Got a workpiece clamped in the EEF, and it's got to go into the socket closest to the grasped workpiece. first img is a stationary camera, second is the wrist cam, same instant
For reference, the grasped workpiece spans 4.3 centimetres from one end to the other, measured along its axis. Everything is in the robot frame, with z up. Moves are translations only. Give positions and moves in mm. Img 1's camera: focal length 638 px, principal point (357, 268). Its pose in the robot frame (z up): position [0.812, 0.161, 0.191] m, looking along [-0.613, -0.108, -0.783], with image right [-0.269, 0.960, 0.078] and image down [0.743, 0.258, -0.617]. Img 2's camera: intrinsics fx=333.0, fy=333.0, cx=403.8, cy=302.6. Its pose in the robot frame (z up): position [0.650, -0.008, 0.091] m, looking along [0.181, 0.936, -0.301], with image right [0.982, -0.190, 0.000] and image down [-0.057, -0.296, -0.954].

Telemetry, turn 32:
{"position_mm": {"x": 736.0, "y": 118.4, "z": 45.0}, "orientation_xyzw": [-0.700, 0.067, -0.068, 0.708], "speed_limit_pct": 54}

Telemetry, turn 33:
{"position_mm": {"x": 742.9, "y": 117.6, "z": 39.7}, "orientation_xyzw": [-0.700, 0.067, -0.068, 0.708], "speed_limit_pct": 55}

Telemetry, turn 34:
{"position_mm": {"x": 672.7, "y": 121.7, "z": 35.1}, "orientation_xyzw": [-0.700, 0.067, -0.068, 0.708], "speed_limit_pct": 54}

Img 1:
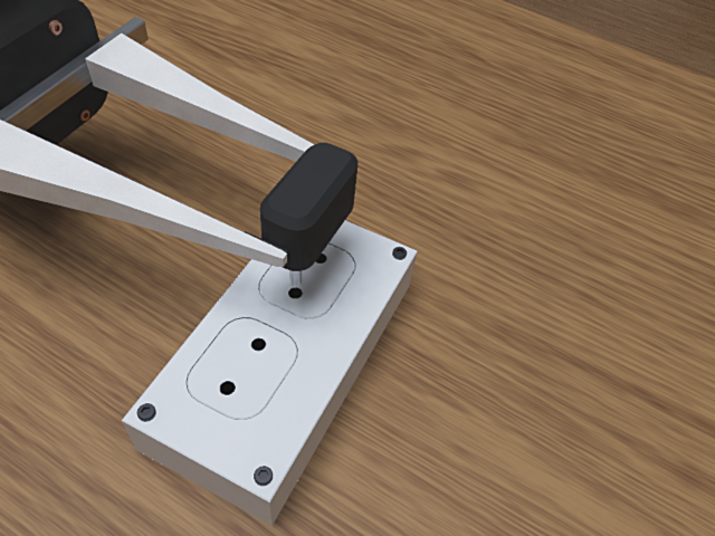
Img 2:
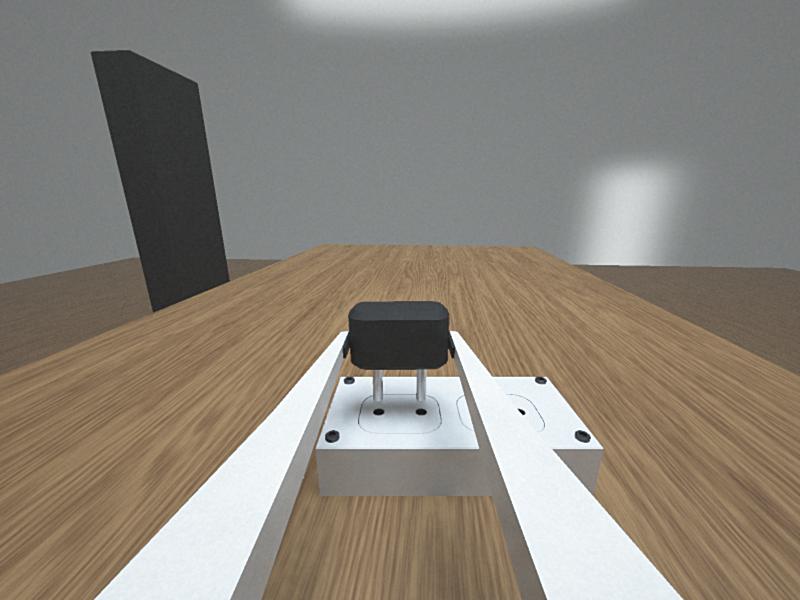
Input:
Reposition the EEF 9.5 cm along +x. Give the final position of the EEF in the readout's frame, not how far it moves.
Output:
{"x": 767.7, "y": 121.7, "z": 35.1}
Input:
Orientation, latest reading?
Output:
[-0.700, 0.067, -0.068, 0.708]
